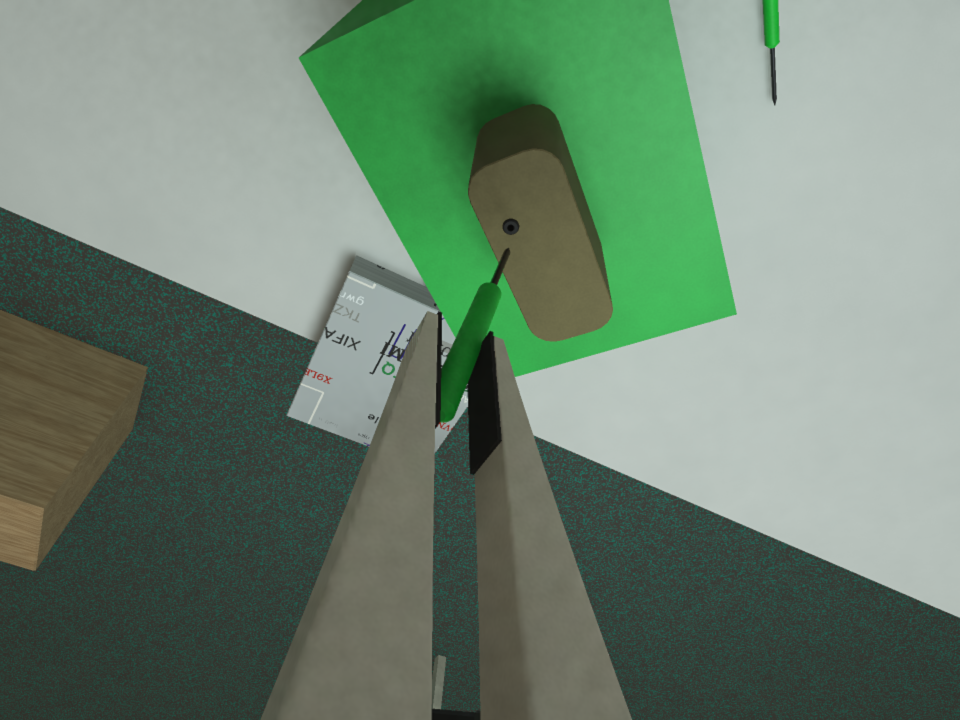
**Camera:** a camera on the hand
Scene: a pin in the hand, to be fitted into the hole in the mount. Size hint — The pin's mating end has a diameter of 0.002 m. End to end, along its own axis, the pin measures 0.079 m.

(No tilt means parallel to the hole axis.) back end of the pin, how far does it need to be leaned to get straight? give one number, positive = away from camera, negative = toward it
+5°
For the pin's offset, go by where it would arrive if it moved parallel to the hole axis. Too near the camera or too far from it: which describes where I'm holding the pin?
Too far from it.
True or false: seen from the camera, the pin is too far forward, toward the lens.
False
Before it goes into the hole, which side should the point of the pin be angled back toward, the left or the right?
It should be angled back toward the left.
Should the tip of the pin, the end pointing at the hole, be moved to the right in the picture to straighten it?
No
